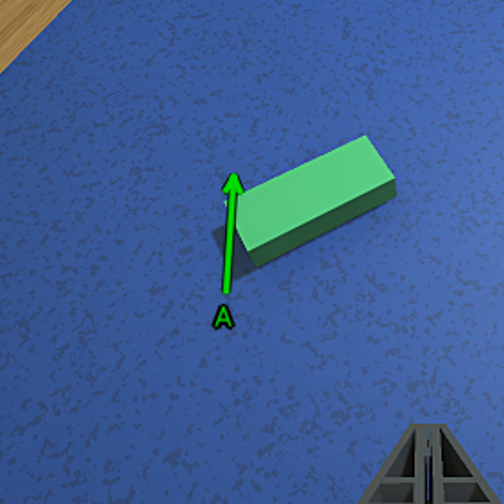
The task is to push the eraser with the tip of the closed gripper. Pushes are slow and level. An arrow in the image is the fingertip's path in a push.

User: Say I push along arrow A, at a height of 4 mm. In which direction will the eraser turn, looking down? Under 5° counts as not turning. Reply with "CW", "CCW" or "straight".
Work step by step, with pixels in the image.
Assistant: The push goes from [226, 291] to [233, 176].
In the image, it goes mostly up.
The center of mass is at [312, 198].
The push's line passes left of the center of mass.
Pushing up, left of the center of mass, turns it clockwise.
Answer: CW
